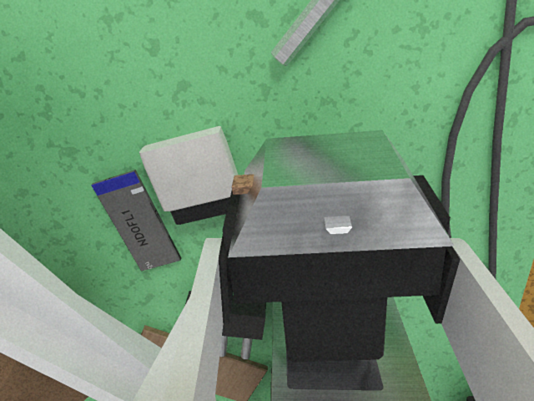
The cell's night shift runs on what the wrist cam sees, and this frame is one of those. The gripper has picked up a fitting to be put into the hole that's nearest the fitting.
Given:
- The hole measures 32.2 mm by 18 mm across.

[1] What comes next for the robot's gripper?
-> Swing the fitting's back end 5° to the right and 3° further from the camera, pivoting on its tip. Move the fitting 1 mm to the right and 3 mm nearer to the camera. Then guide it straight in.

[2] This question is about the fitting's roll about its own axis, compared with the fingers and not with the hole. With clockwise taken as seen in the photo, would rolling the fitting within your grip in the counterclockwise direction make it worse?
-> No

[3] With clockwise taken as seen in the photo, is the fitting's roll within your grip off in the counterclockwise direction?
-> No

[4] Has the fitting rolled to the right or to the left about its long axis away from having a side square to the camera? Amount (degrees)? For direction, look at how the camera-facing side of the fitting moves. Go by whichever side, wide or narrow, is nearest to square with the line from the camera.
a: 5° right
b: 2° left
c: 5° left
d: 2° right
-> a

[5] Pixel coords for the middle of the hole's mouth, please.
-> (332, 367)

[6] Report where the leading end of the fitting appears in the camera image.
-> (332, 341)

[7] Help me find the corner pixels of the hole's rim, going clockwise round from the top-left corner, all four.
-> (286, 346), (373, 348), (384, 390), (287, 389)

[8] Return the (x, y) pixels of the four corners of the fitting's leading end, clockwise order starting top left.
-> (289, 324), (372, 321), (381, 359), (289, 362)

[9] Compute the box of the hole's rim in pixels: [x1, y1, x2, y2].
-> [286, 346, 384, 390]

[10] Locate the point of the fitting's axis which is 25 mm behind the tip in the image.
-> (331, 285)

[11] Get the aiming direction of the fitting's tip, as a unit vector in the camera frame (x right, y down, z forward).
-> [0.09, 0.87, 0.49]

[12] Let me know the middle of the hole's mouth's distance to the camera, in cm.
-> 16.0 cm

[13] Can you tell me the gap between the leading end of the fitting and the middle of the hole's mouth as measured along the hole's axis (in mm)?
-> 9

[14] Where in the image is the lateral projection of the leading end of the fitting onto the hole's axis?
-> (334, 348)

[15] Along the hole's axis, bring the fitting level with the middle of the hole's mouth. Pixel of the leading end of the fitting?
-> (330, 360)

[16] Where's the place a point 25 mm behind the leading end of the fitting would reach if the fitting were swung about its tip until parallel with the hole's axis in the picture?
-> (338, 283)
